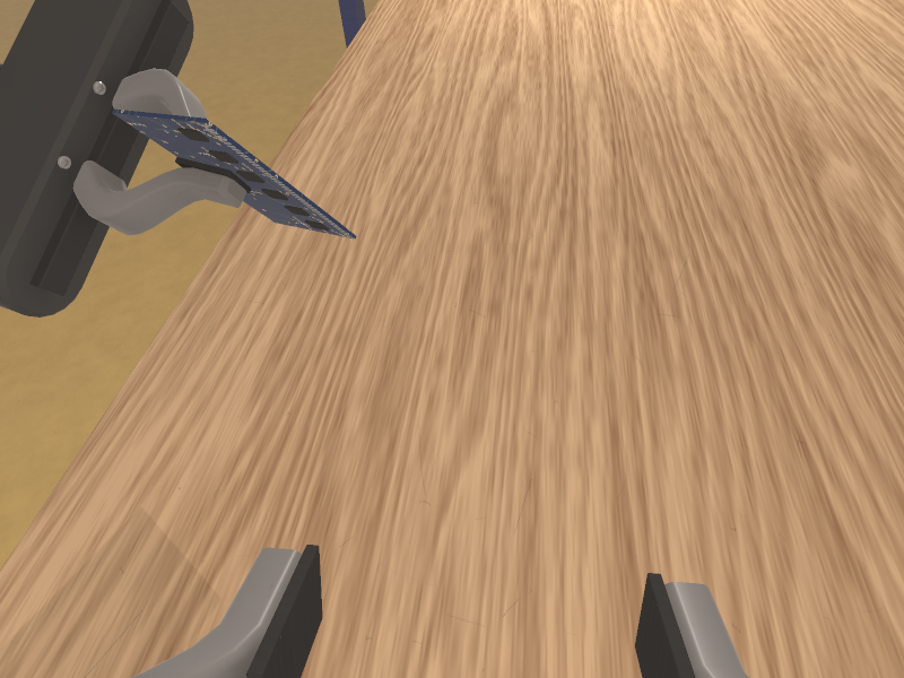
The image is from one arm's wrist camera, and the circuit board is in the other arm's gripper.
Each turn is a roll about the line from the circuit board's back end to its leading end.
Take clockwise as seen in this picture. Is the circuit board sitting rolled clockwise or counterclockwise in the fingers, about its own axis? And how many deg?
0°
